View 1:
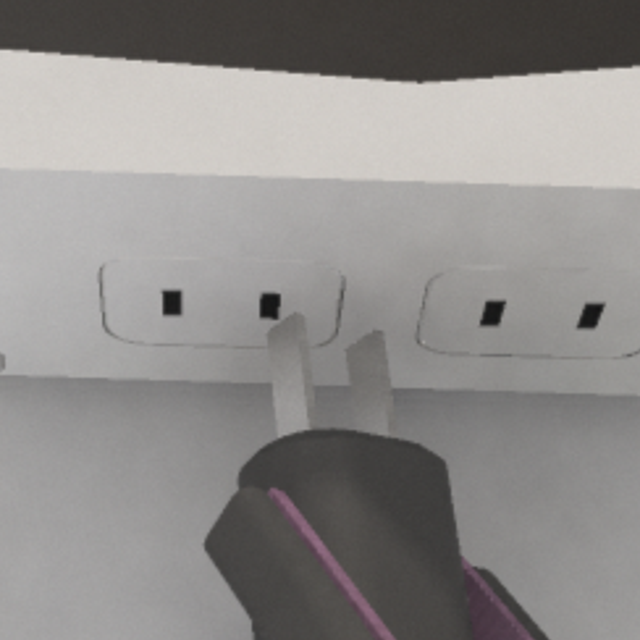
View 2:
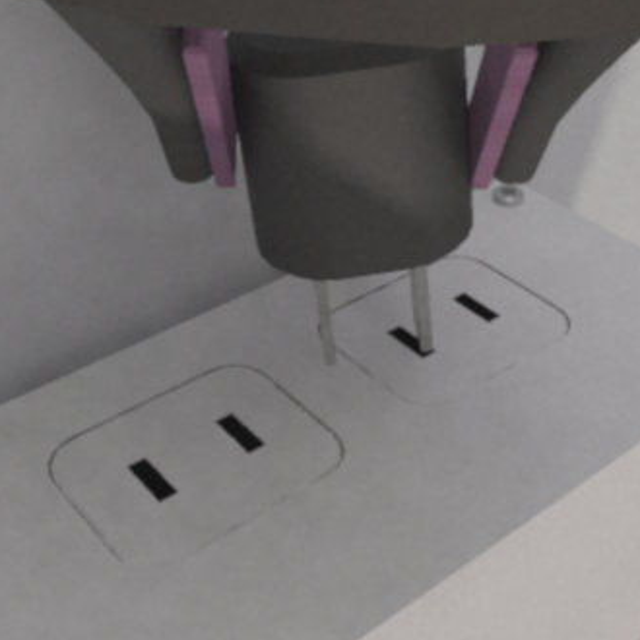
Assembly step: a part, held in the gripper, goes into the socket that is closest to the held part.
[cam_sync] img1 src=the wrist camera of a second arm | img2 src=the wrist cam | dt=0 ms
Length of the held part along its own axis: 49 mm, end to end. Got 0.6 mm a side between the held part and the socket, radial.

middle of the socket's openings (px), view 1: [221, 304]
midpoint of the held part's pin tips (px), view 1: [325, 329]
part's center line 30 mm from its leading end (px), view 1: [353, 551]
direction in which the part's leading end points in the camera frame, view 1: [-0.09, -0.87, 0.48]
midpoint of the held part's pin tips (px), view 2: [376, 344]
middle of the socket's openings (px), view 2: [444, 324]
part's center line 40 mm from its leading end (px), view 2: [348, 82]
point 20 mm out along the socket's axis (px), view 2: [451, 203]
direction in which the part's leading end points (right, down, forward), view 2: [0.10, 0.85, 0.52]
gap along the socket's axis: 4 mm
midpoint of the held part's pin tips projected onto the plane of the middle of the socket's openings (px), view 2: [375, 365]
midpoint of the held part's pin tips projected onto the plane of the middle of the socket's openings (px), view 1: [325, 305]

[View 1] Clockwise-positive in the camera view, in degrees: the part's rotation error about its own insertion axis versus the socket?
33°

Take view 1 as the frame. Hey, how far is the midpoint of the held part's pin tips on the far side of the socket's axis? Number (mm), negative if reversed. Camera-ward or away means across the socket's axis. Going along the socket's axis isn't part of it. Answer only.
0

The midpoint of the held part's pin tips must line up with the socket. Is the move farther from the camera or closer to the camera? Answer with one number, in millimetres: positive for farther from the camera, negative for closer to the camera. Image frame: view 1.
0

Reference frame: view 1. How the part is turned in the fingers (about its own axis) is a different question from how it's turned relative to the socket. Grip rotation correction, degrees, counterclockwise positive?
-7°

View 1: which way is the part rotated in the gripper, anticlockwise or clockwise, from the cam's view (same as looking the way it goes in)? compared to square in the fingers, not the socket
anticlockwise

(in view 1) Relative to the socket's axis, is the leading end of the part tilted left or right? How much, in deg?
left, 7°

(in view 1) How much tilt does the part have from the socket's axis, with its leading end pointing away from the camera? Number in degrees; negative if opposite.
-1
